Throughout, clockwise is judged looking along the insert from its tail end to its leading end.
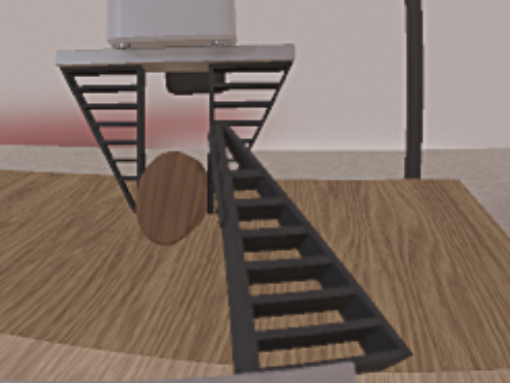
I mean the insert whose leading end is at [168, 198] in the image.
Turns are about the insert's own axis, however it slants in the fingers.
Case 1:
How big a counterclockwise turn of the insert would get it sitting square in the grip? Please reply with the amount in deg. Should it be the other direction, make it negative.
-9
